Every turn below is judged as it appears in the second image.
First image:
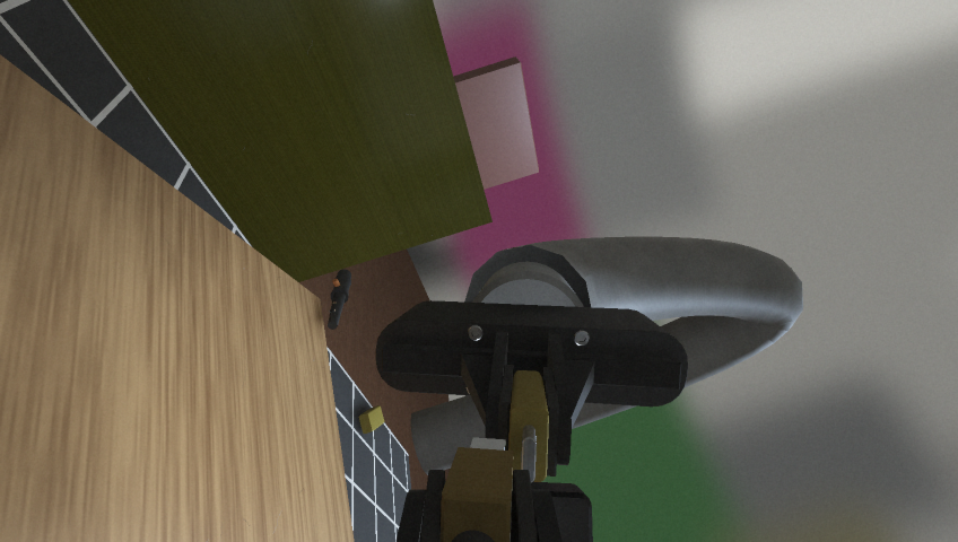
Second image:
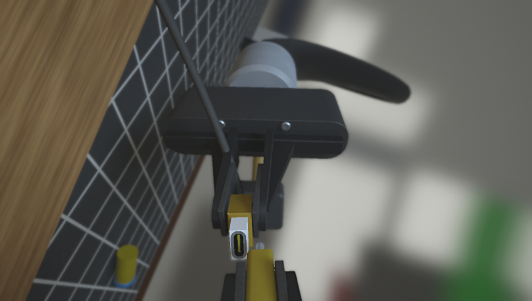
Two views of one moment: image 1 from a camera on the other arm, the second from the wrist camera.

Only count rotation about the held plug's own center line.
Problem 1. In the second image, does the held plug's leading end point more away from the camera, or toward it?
Away
